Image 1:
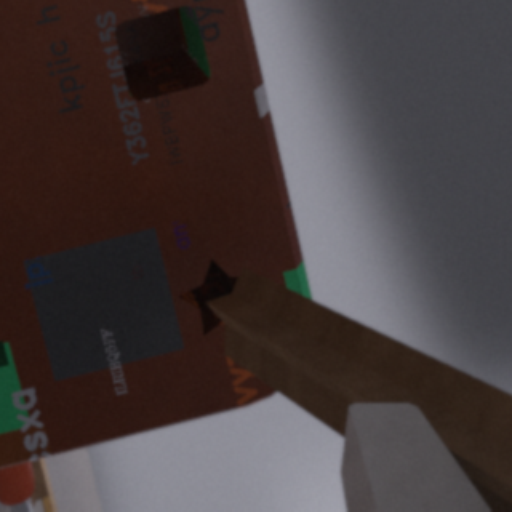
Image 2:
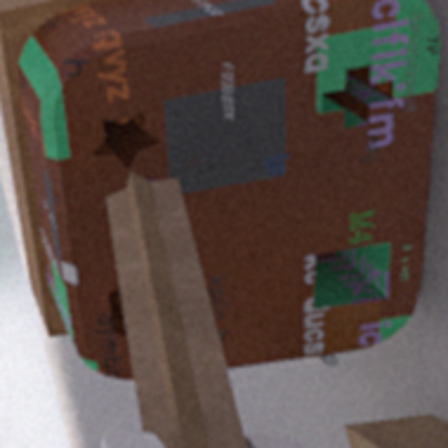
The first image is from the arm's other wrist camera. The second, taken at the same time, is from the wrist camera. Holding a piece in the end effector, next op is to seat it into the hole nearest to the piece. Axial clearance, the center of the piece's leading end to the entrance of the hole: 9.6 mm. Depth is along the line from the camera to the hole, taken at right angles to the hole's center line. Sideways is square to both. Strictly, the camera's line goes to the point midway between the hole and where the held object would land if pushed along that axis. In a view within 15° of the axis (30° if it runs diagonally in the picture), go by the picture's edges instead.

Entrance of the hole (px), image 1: [220, 298]
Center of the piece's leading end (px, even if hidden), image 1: [243, 312]
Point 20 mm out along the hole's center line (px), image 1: [271, 394]
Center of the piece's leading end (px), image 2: [144, 191]
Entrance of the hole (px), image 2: [125, 139]
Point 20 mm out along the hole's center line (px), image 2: [178, 209]
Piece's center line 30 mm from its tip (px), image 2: [184, 379]
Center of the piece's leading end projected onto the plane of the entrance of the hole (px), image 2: [122, 159]
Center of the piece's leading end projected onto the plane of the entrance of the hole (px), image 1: [221, 272]
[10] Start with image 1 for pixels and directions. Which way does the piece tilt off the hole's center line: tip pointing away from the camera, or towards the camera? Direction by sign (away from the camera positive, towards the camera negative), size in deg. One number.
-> +10
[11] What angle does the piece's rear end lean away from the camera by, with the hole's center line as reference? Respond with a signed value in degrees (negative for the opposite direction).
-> -10
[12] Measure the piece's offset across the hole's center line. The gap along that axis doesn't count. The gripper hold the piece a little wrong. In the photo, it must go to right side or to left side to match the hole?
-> Left side
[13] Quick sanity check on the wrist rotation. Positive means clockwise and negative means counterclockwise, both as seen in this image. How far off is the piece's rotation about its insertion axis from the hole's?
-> 15°
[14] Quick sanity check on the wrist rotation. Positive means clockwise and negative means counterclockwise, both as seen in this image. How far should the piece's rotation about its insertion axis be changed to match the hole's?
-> -15°
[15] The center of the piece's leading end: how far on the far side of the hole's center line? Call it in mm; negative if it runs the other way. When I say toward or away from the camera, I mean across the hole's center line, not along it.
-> -3.4
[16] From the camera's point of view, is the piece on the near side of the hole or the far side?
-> The near side.
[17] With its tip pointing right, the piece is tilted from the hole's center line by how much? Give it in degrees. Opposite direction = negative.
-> -16
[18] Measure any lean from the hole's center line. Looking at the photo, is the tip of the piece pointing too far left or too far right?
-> It's pointing too far left.
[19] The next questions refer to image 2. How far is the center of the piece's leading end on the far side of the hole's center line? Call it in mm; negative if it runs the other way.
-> +3.0
